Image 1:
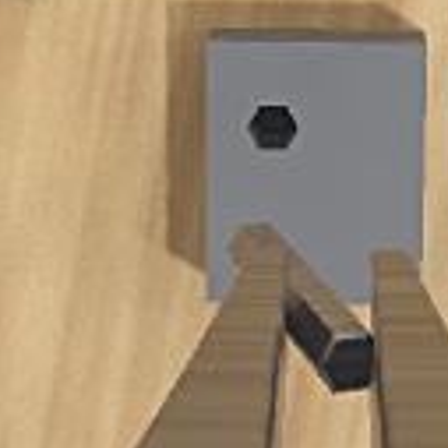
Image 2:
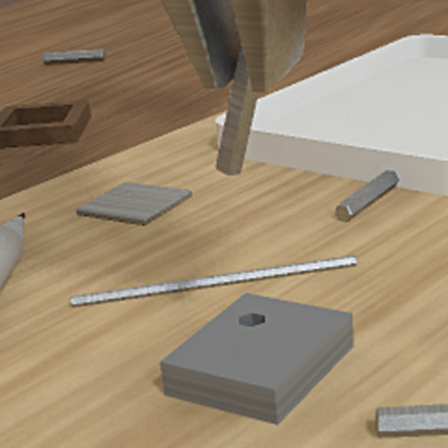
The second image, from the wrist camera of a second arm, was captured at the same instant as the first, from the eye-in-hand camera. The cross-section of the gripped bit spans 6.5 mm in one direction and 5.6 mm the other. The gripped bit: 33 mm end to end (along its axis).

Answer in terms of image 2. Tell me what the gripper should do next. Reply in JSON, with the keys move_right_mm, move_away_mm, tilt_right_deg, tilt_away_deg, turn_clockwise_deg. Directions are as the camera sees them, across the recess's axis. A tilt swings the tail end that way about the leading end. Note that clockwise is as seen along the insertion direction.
{"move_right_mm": 1.9, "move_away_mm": 2.0, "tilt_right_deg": -16, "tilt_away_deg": 9, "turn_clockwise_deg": 0}
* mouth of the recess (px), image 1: (272, 128)
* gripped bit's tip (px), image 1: (253, 247)
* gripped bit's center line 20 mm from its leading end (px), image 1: (307, 311)
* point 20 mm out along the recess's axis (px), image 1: (265, 172)
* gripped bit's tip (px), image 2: (228, 169)
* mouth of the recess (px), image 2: (251, 319)
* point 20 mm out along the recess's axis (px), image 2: (244, 243)
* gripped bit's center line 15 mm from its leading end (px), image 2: (241, 106)
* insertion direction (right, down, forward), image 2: [0.08, 0.86, 0.51]
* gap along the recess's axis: 0.0388 m
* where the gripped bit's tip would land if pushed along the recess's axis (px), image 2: (244, 324)
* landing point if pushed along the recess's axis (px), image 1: (269, 147)

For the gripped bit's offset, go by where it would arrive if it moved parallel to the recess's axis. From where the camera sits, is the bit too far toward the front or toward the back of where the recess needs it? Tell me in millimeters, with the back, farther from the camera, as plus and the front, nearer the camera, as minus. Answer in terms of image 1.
+2.8 mm

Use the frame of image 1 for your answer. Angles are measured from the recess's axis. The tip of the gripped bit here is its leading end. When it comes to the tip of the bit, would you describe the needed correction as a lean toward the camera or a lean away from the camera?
Toward

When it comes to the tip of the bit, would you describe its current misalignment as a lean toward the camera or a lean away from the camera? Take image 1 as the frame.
Away
